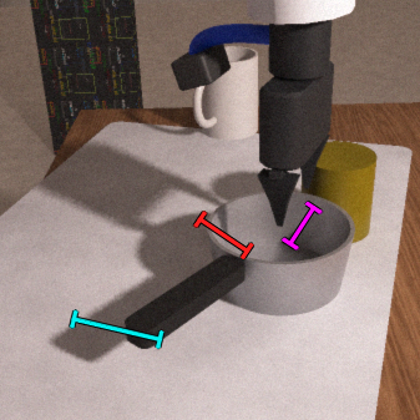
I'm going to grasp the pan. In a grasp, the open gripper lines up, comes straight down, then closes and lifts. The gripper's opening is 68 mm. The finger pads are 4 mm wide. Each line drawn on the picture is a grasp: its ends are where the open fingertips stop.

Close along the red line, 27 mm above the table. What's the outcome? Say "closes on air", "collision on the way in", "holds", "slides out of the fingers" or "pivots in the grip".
pivots in the grip
